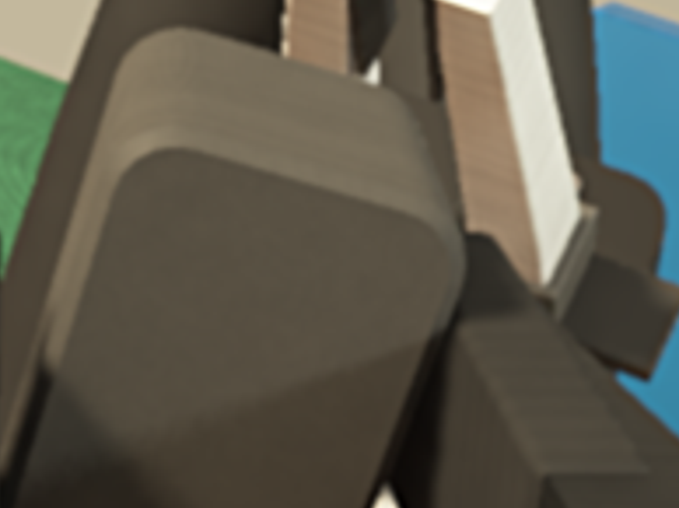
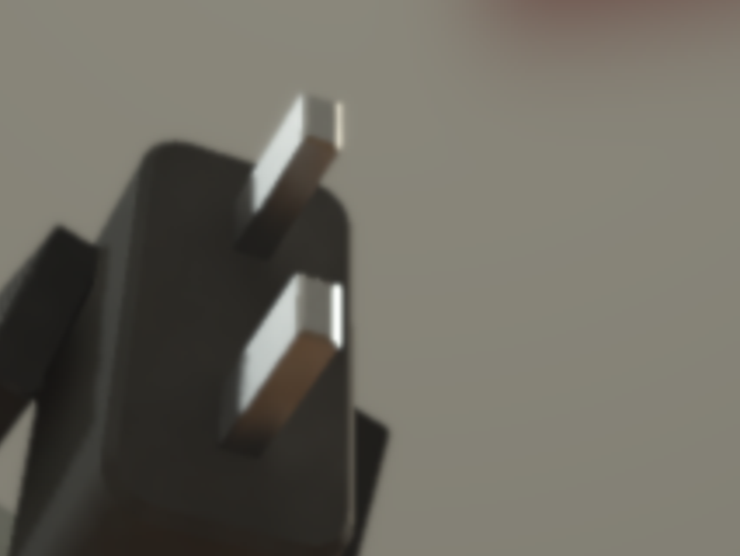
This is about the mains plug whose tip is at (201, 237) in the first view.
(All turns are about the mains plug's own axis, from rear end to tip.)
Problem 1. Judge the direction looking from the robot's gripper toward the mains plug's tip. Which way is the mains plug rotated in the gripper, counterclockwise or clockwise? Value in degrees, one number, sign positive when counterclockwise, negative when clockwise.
-15
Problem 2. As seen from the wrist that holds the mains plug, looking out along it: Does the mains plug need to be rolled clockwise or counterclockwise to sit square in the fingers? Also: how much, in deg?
Counterclockwise, 15°
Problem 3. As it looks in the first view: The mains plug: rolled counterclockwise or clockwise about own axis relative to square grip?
Clockwise
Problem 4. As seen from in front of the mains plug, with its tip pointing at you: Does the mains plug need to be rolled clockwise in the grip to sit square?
Yes
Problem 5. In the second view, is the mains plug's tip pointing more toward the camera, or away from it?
Toward
